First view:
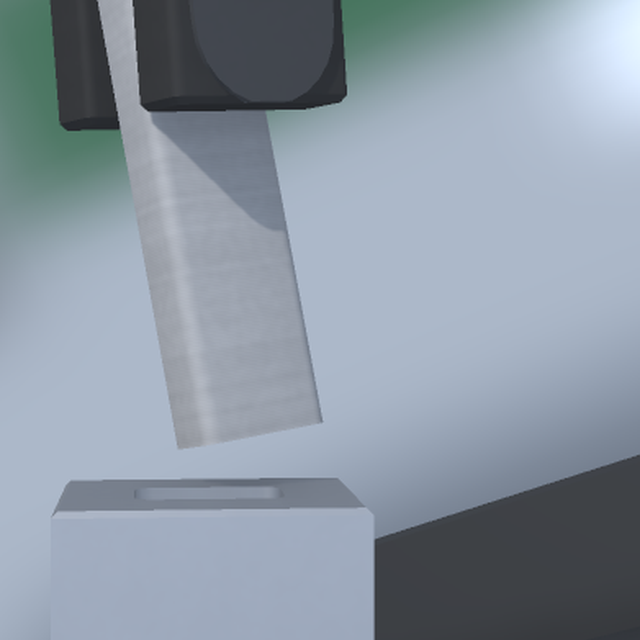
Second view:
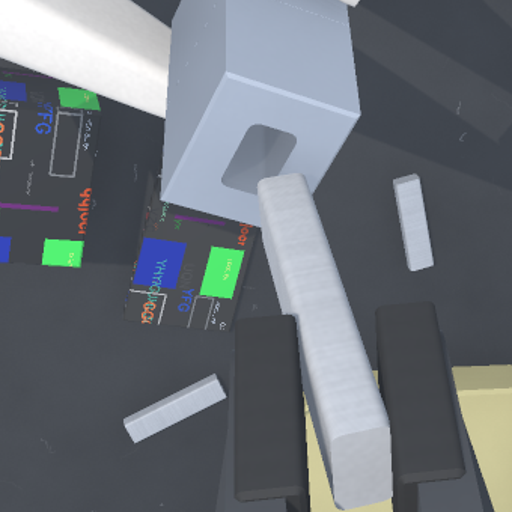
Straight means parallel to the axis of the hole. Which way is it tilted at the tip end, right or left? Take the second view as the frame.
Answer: left
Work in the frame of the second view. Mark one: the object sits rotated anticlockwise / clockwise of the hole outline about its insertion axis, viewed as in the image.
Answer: anticlockwise
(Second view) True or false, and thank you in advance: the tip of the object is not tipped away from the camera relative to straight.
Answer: False
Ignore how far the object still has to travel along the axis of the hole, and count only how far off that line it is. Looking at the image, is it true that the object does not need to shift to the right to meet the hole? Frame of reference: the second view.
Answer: Yes
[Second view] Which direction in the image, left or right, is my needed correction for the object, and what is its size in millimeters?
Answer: Left, 3 mm
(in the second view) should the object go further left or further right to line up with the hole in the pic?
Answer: further left
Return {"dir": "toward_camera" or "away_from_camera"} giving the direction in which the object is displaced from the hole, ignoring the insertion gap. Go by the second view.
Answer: {"dir": "away_from_camera"}
